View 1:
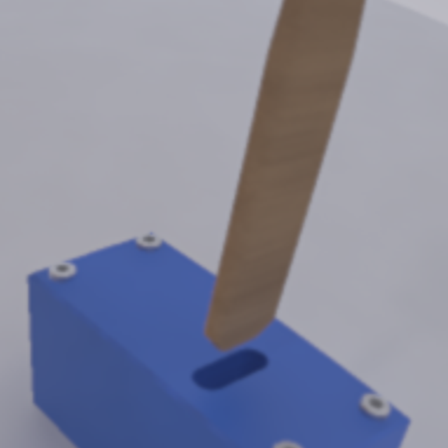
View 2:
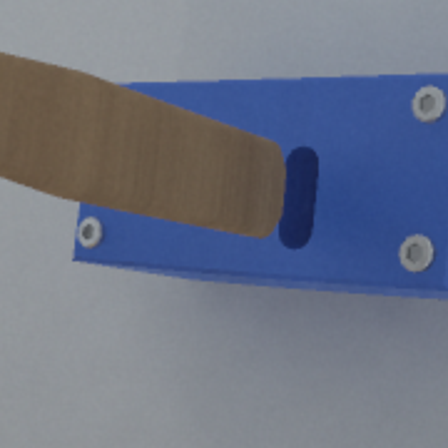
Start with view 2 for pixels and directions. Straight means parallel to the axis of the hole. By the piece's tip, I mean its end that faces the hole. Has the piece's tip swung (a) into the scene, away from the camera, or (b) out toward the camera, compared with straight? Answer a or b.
a
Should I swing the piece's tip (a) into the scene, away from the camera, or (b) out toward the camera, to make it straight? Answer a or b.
b
